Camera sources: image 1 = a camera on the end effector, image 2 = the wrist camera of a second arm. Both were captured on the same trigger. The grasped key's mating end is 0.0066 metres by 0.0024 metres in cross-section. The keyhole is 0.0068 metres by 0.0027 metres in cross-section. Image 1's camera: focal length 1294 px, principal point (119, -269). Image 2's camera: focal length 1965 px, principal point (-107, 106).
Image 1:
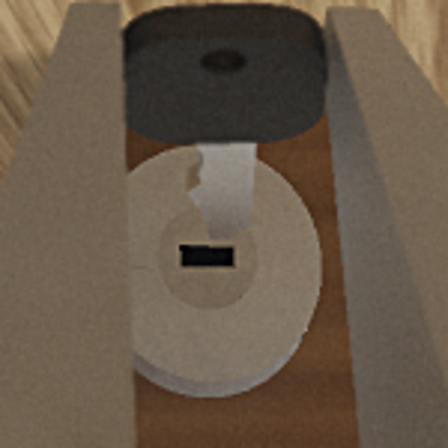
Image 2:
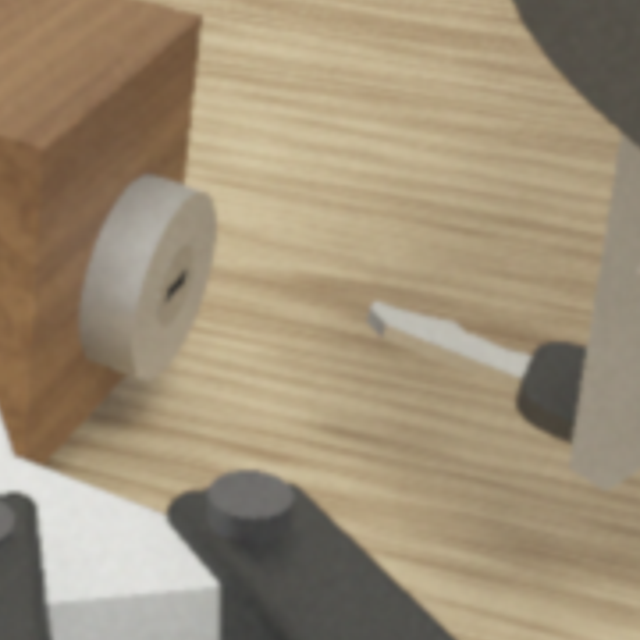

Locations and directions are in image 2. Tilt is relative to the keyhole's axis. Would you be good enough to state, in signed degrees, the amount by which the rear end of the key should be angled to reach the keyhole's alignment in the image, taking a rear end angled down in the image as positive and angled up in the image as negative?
-4°
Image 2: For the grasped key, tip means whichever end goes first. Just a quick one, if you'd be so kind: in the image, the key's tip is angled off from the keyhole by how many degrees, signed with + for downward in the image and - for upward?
-4°
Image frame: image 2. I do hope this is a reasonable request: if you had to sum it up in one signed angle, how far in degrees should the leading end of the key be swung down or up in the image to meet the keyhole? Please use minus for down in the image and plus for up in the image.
-4°
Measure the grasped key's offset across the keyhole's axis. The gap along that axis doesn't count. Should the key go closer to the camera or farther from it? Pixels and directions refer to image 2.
Farther
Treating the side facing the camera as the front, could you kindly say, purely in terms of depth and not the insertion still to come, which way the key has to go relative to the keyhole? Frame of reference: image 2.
Toward the back
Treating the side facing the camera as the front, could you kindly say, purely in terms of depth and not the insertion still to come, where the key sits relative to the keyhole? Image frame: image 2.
In front of it
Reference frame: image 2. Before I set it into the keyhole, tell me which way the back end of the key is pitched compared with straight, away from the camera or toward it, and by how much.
Away from the camera by 6°
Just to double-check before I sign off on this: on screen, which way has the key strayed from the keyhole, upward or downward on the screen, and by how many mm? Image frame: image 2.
Upward, 5.0 mm
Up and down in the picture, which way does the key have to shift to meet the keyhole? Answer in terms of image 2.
Down
